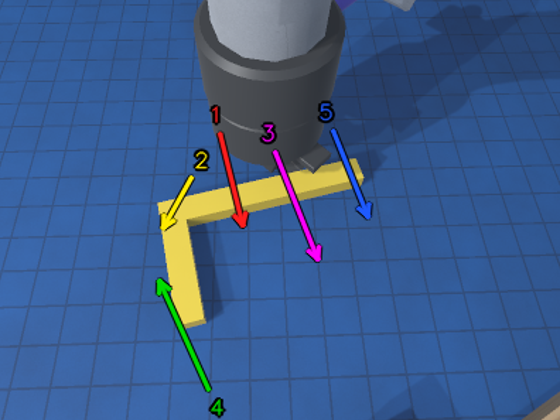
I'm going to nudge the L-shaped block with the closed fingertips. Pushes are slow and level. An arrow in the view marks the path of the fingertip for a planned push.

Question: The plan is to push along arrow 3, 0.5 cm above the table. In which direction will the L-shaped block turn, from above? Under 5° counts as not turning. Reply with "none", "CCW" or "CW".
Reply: CW
